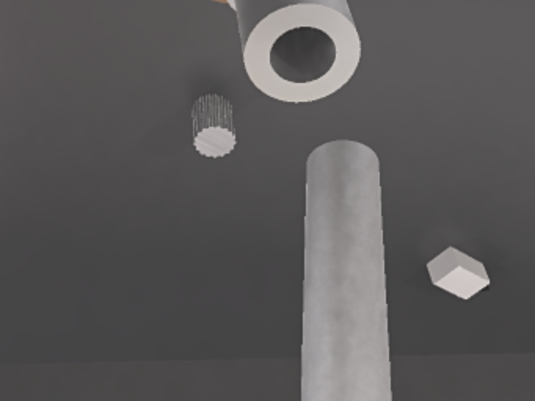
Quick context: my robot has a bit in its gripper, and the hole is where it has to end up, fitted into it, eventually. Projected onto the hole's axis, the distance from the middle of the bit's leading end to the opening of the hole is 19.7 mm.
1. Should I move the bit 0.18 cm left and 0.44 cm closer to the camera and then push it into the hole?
Not yet. Swing the bit's rear end 10° right and 3° closer to the camera, pivoting on its leading end. Then make that move, and guide it straight in.
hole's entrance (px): (303, 55)
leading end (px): (342, 159)
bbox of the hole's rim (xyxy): [269, 26, 336, 82]
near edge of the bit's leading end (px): (337, 140)
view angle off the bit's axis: 48°
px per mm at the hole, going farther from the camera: 5.4
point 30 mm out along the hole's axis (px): (337, 194)
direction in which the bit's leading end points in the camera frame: [-0.02, -0.80, 0.60]
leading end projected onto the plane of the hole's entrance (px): (320, 75)
